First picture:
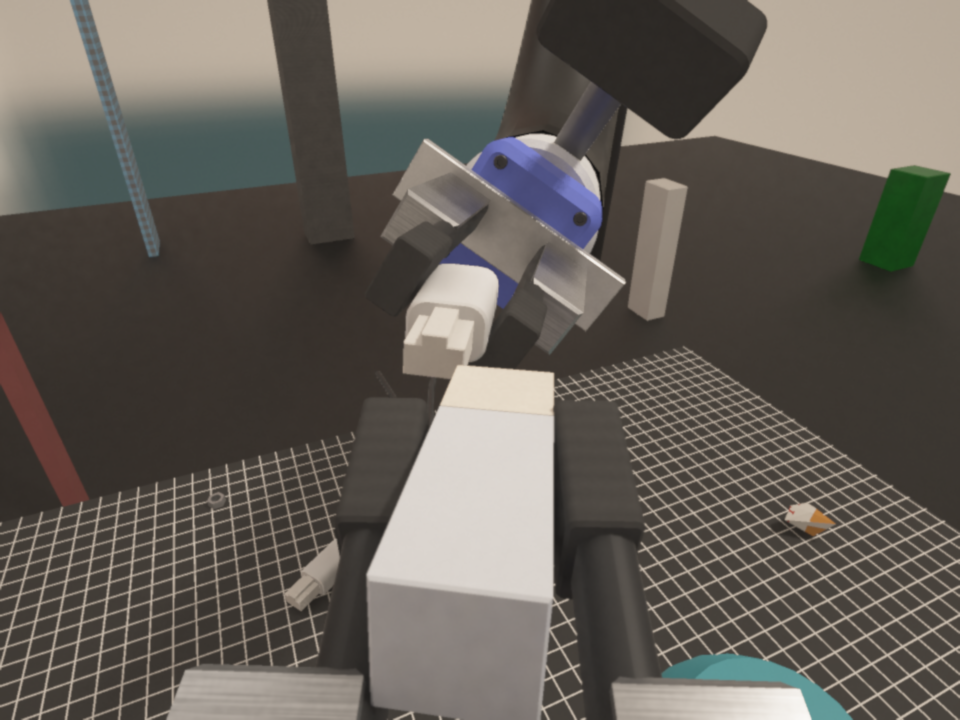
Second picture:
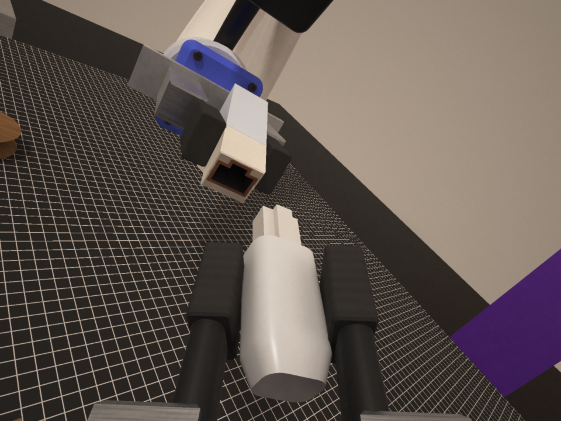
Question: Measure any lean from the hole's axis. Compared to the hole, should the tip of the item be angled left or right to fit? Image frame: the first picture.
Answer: Left.
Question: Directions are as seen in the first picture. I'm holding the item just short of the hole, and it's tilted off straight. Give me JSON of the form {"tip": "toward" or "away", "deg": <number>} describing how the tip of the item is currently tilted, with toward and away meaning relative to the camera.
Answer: {"tip": "away", "deg": 4}
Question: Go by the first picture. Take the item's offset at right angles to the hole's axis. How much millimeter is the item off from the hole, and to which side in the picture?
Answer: 14.5 mm to the left
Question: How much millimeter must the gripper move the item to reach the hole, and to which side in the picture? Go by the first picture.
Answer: 14.5 mm to the right
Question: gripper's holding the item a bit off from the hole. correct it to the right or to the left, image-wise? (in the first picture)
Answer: to the right
